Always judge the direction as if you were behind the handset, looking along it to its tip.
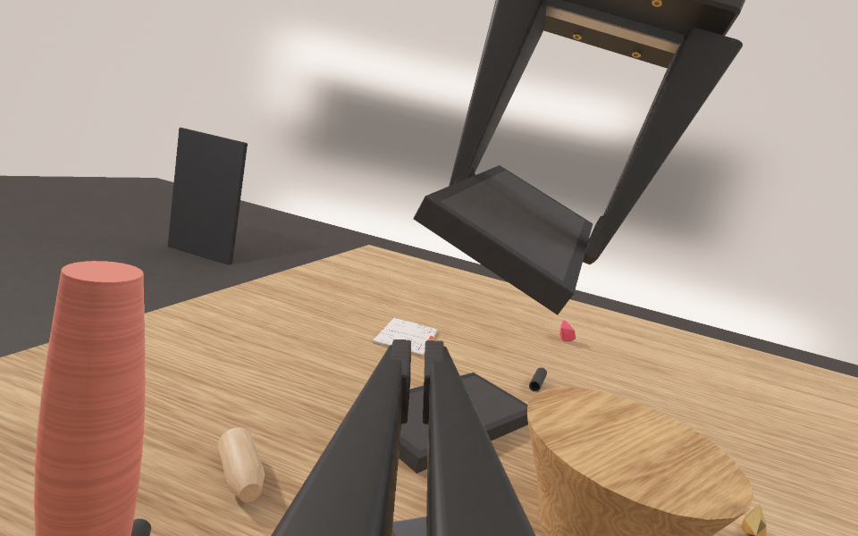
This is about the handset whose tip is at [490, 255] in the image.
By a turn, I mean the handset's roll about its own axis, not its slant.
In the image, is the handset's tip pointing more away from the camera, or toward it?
Toward
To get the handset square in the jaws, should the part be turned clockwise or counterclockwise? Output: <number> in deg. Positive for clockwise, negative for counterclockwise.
11
